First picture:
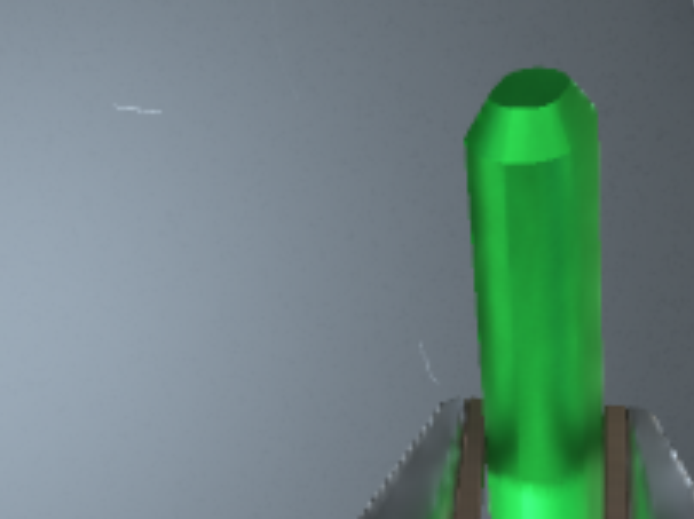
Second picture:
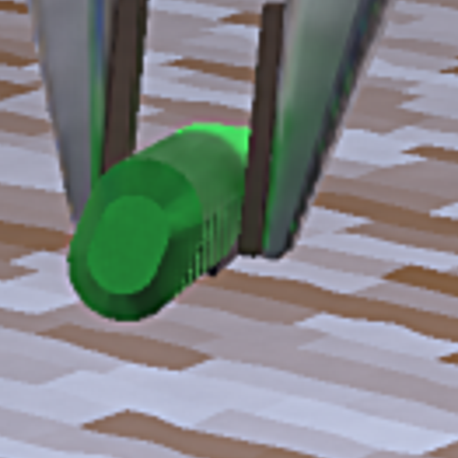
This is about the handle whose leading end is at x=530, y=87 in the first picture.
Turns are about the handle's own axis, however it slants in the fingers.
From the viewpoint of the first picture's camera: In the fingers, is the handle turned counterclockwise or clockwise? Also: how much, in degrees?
17.2 degrees clockwise
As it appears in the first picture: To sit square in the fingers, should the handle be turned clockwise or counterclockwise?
Counterclockwise
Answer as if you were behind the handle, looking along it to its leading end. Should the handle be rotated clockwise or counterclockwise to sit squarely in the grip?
Clockwise
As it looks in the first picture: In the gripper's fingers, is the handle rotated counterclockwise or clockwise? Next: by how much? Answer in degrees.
17.2 degrees clockwise
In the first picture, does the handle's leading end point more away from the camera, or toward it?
Toward
